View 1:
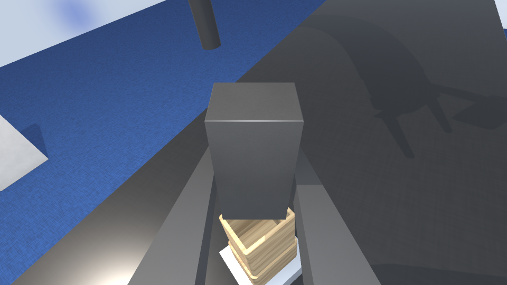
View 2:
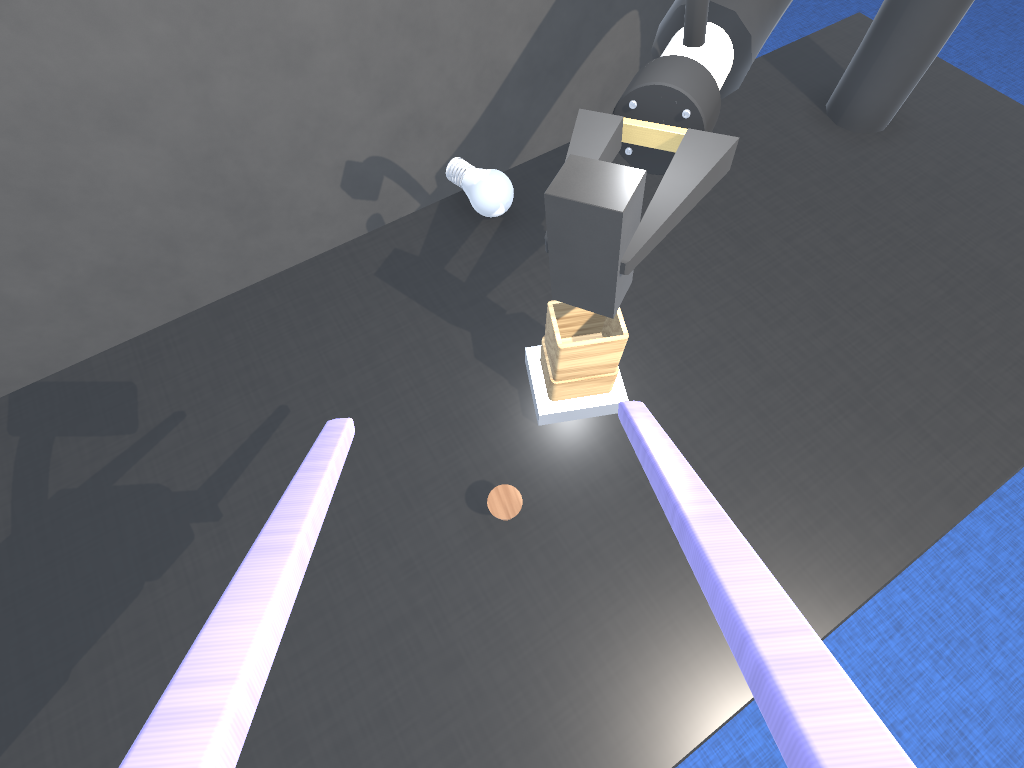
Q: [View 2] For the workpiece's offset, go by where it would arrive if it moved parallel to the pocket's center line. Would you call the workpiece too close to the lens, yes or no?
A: No

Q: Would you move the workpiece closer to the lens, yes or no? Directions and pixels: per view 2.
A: Yes

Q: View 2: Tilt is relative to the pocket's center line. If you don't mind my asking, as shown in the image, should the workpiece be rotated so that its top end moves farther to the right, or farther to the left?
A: Its top end should move 7° farther to the right.

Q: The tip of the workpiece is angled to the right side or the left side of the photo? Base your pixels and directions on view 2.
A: It is angled to the right side.

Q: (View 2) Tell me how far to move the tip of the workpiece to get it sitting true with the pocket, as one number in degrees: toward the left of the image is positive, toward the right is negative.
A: 7°

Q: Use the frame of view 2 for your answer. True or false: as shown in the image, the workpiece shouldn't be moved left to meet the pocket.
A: True

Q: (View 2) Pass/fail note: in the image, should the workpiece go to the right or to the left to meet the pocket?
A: To the right

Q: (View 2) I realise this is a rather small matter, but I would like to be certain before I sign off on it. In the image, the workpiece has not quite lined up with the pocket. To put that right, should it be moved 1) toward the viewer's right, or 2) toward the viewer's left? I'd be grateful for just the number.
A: 1

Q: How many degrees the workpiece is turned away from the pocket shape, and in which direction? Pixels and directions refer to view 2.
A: 37° clockwise

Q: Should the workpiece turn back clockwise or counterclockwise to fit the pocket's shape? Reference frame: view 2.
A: counterclockwise
